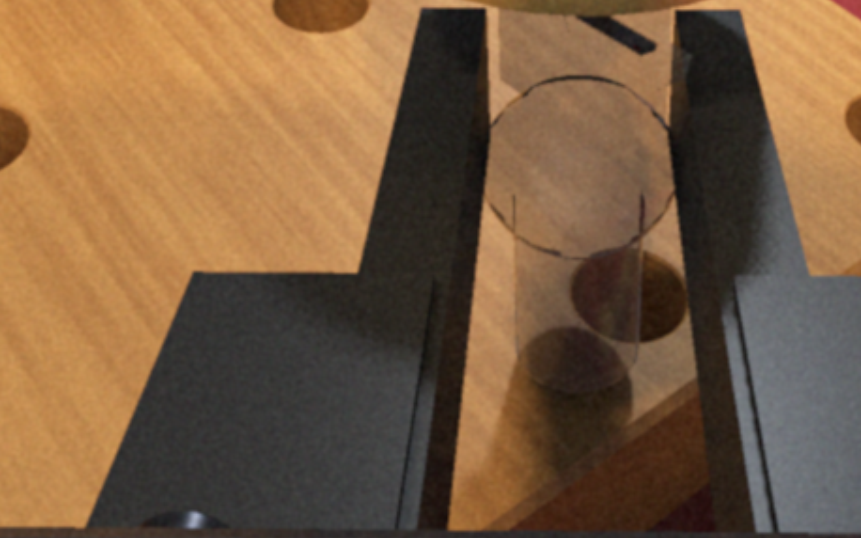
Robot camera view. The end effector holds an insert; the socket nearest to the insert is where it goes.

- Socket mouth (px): (629, 293)
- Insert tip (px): (577, 351)
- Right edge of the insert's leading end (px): (634, 357)
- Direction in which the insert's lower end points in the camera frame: [0.00, 0.87, 0.49]
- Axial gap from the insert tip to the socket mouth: 2.4 mm
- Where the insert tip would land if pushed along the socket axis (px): (574, 363)
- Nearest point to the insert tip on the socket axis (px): (632, 281)
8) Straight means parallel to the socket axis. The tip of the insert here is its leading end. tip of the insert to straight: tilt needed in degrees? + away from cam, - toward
+10°
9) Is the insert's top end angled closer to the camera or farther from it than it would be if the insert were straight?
It's angled farther from the camera.
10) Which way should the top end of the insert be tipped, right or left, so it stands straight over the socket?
It should be tipped right.
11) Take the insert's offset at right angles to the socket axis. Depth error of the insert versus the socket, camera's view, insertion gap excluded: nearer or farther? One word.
nearer
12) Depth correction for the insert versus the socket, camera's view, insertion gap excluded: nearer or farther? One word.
farther
